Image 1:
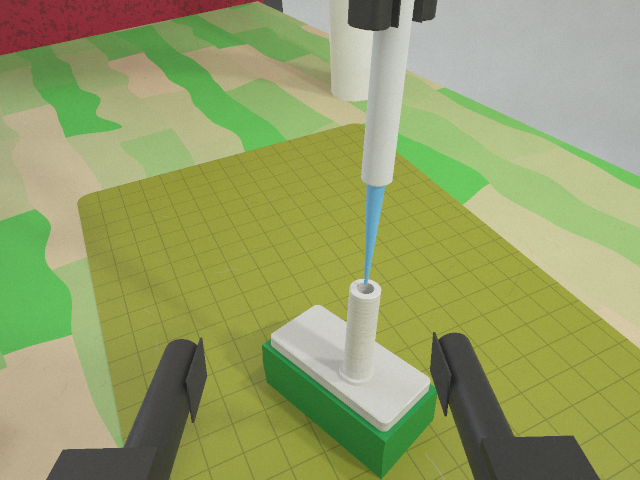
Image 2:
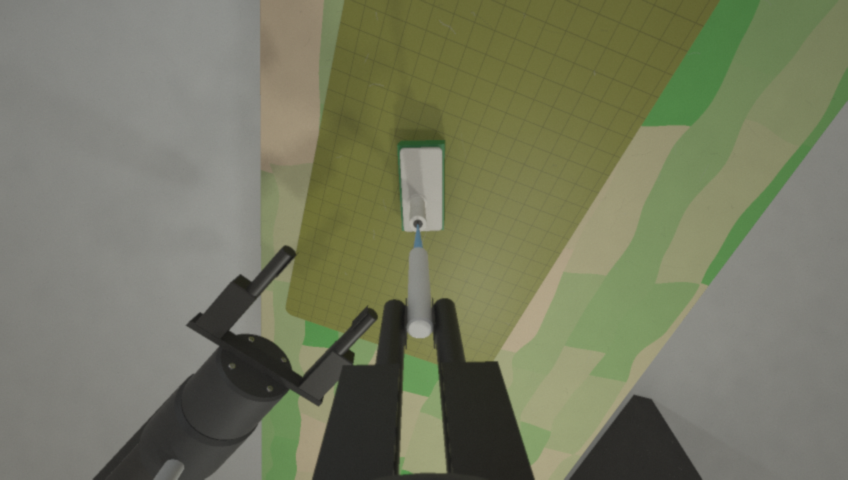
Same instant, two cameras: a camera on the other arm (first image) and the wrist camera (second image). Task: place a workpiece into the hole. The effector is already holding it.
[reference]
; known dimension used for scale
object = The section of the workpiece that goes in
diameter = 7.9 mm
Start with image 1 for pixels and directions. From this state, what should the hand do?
It's lined up and straight, so guide it straight in.
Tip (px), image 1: x=365, y=283
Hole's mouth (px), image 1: x=365, y=288
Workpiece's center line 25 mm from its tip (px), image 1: x=370, y=238
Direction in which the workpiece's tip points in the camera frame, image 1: [-0.04, 0.83, 0.56]
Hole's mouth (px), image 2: x=417, y=224
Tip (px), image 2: x=417, y=225
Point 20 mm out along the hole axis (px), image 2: x=418, y=233
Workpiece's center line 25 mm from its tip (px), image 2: x=418, y=237
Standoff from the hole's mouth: 0.29 cm
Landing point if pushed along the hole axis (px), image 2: x=417, y=224
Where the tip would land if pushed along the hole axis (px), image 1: x=365, y=288
